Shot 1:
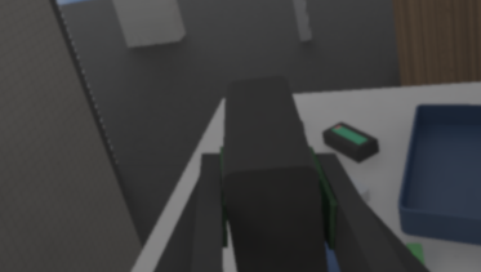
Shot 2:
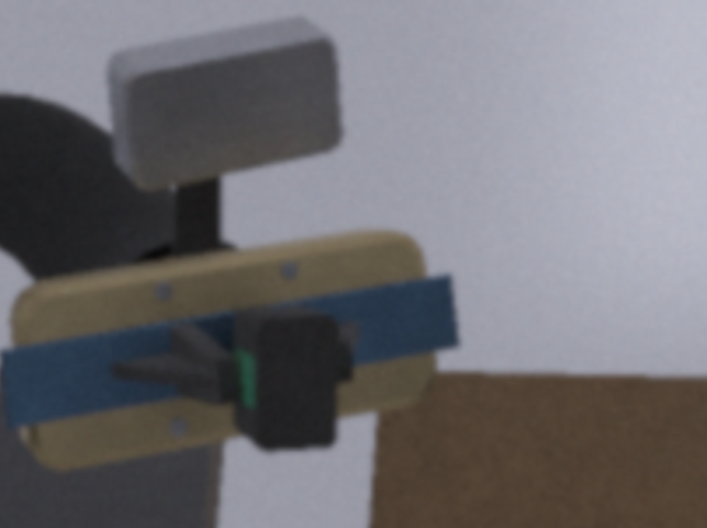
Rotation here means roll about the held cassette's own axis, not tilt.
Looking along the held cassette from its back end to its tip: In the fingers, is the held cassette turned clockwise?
No
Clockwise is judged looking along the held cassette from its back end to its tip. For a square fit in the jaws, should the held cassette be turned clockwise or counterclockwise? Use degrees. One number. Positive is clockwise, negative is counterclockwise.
7
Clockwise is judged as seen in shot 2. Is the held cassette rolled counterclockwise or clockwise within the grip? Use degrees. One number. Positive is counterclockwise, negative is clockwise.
-7
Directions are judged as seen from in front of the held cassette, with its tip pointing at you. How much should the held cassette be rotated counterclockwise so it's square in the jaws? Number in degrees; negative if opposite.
7
